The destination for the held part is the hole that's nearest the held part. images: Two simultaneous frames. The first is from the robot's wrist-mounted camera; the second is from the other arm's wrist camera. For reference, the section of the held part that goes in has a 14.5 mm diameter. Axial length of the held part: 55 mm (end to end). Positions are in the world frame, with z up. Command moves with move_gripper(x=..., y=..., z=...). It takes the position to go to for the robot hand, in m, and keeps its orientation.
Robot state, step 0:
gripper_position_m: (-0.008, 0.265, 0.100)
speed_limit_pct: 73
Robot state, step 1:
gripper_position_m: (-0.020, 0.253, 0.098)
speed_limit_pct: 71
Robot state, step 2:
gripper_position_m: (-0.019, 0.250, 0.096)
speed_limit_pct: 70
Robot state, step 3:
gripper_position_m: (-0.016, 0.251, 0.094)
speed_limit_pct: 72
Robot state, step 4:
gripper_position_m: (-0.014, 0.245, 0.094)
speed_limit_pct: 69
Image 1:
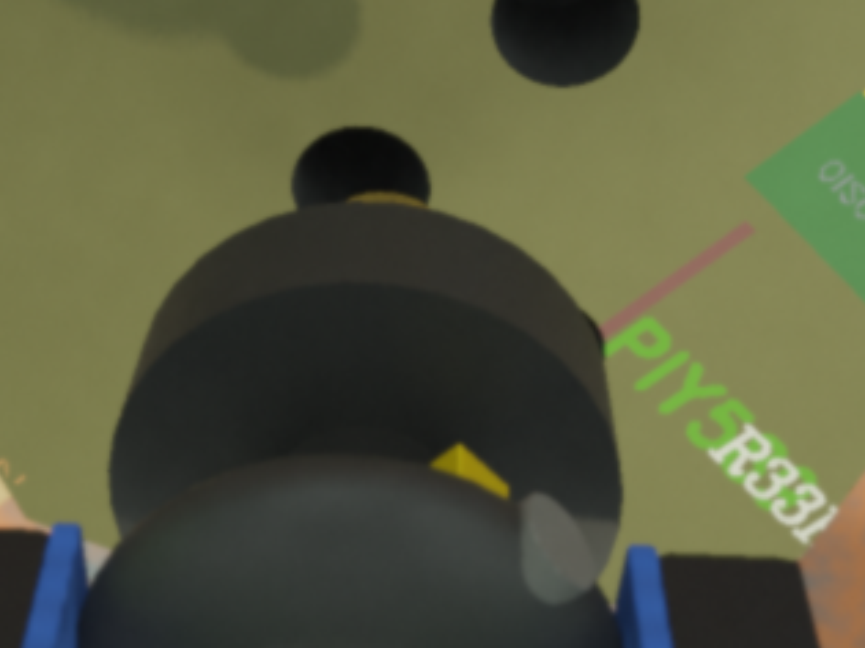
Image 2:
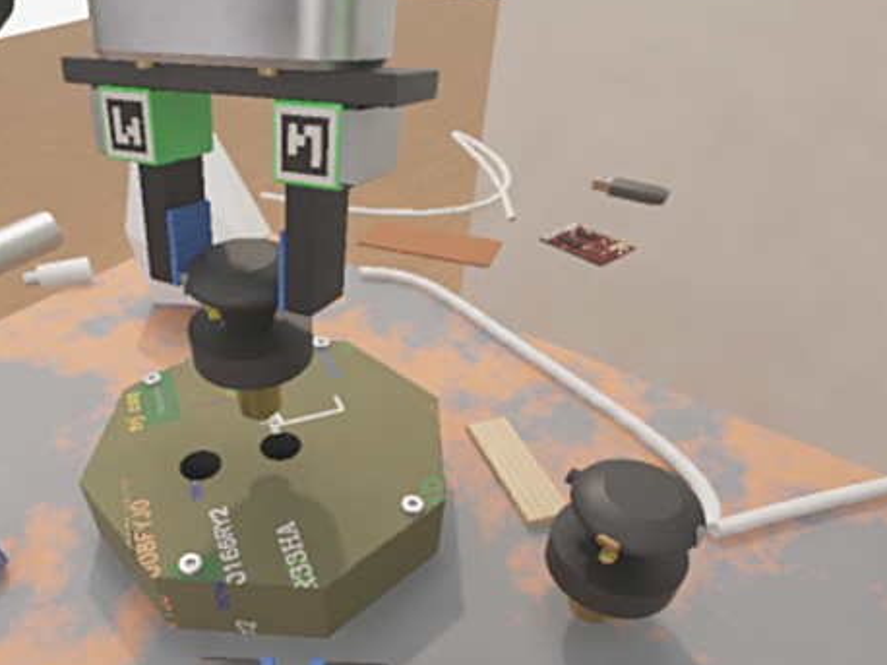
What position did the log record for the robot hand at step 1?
(-0.020, 0.253, 0.098)

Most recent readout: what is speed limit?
69%

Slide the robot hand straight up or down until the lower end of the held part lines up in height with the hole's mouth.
move_gripper(x=-0.014, y=0.245, z=0.073)
